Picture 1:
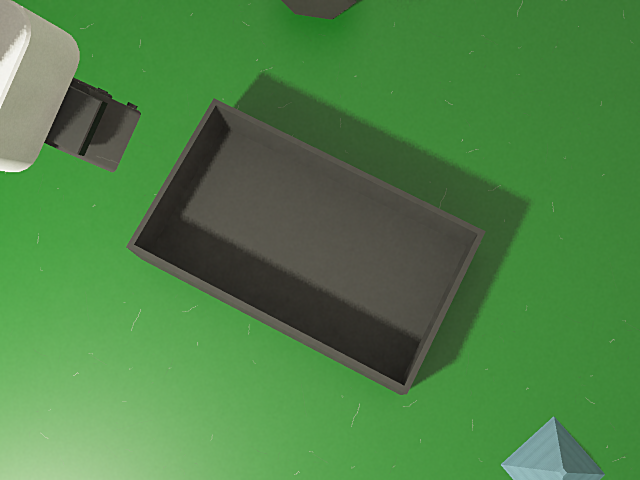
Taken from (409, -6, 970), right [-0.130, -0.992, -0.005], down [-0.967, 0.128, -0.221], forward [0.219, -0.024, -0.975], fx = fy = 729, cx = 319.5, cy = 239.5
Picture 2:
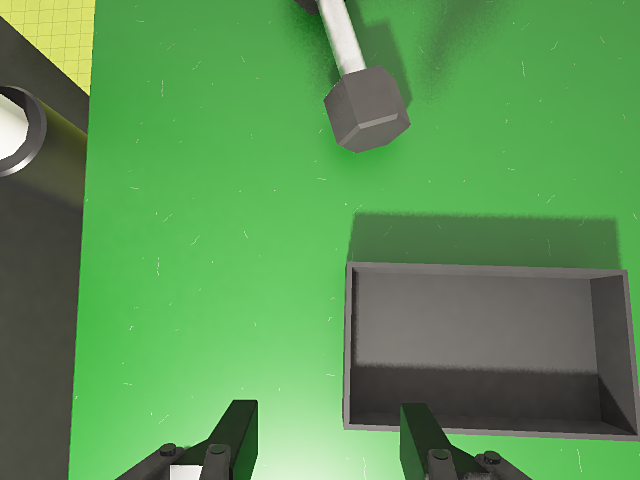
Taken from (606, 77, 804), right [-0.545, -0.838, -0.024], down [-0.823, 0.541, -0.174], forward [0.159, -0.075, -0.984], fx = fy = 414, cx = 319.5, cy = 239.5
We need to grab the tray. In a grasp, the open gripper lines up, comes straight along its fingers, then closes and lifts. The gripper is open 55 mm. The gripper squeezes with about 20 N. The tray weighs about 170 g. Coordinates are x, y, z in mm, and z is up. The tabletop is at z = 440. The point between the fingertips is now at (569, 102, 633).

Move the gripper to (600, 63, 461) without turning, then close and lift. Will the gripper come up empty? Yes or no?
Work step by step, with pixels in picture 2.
Open fingertips: (315, 309) and (382, 310)
Their height above the table: 21 mm
Way in: clear.
The fingers overlap it by 26 mm from their tips.
Width at the pads: 3 mm
Once gripped, the pads press on it head-on.
Weight: about 170 g
Center of mass: (475, 344)
The pads can hold that.
Answer: No

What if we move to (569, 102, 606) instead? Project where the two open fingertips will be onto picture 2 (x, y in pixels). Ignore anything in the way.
(268, 411) and (389, 414)

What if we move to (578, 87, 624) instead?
(280, 383) and (413, 386)
